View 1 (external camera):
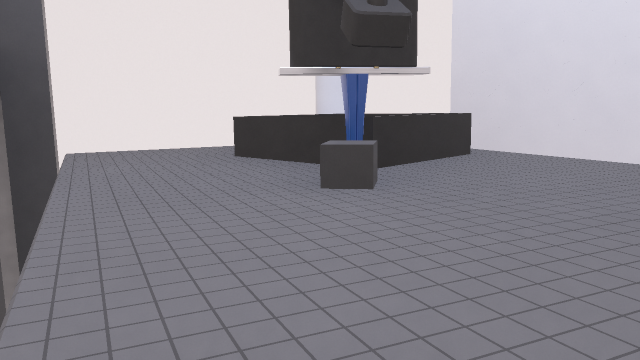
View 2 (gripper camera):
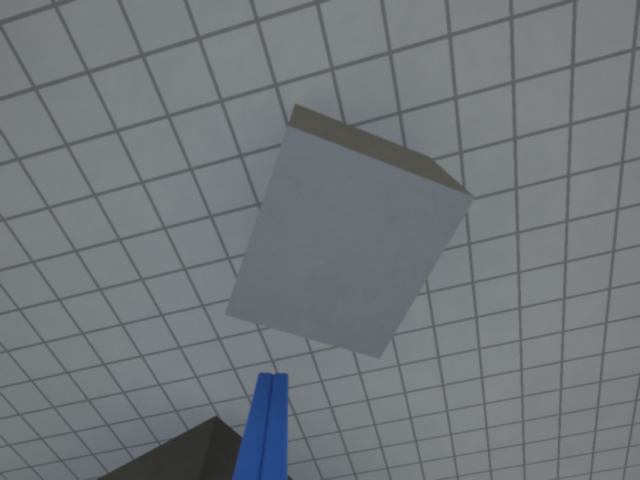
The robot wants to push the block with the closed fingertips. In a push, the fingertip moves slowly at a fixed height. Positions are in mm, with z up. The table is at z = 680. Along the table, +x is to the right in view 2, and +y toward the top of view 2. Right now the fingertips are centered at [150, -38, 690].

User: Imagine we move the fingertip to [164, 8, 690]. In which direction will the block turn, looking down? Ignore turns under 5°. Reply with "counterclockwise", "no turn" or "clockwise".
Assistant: no turn

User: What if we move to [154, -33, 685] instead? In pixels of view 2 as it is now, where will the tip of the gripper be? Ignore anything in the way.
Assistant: [286, 363]
